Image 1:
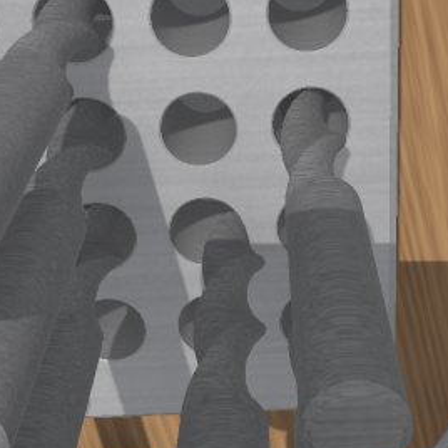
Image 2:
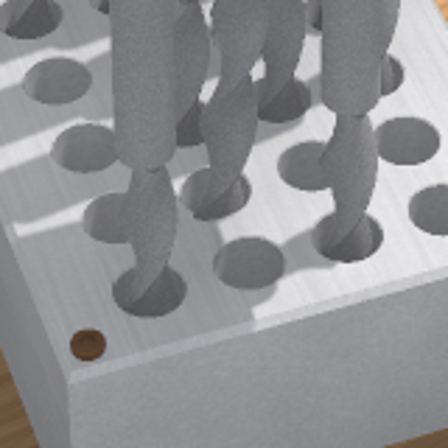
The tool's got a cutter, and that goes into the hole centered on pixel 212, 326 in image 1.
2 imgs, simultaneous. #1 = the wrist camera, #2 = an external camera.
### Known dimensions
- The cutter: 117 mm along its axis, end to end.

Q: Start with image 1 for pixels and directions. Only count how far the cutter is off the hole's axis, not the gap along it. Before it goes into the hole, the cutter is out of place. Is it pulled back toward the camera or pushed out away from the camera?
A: Pulled back

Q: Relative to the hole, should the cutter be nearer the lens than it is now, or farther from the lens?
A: Farther

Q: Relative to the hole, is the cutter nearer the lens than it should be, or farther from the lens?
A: Nearer

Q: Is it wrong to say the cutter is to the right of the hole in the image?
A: No

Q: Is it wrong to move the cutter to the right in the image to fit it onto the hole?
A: Yes

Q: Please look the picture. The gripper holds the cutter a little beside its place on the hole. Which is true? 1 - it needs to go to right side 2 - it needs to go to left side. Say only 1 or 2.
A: 2

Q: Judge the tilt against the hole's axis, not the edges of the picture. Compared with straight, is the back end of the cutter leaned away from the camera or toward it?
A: Toward the camera
